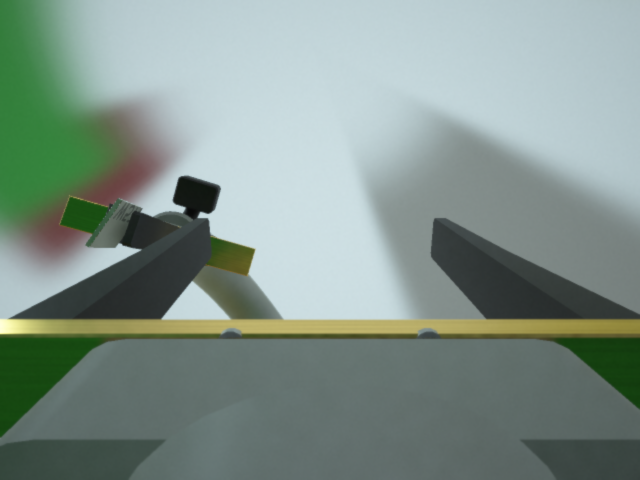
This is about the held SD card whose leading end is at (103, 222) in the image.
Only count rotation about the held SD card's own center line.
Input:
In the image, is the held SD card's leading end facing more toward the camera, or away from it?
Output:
toward
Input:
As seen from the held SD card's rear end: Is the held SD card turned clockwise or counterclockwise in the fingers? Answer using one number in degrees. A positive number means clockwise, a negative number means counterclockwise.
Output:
-16
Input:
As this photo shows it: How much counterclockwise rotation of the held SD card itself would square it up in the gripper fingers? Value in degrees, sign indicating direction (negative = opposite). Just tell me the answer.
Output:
16
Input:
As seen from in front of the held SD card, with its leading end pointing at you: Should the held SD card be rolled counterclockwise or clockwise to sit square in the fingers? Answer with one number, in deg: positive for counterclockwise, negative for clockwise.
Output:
16
